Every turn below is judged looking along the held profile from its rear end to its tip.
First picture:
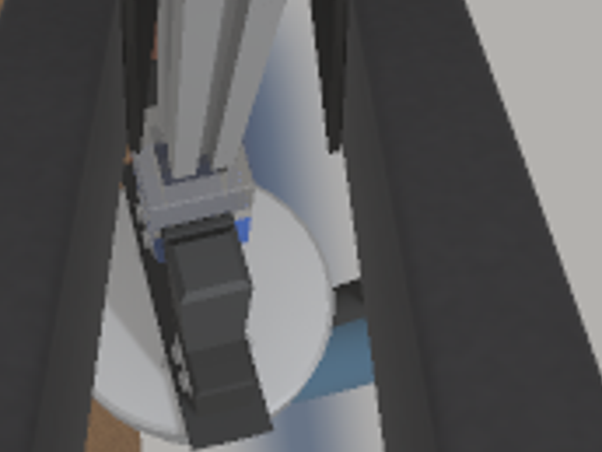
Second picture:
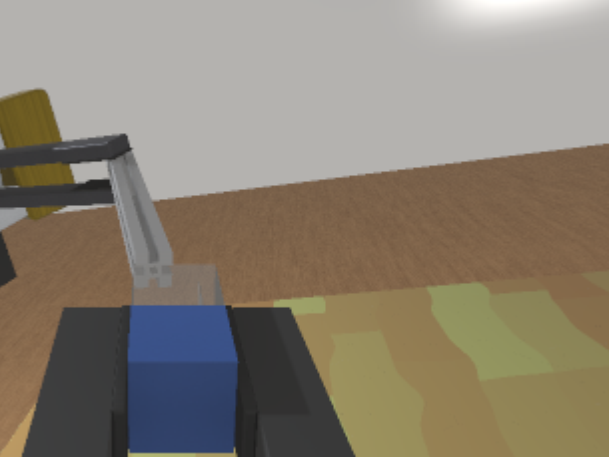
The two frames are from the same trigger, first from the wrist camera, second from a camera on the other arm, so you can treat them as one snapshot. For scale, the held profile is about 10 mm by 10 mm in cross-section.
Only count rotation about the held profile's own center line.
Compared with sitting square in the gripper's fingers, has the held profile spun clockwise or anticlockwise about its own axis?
Anticlockwise
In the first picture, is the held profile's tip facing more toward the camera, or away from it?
Away
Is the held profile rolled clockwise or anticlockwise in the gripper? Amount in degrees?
Anticlockwise, 15 degrees
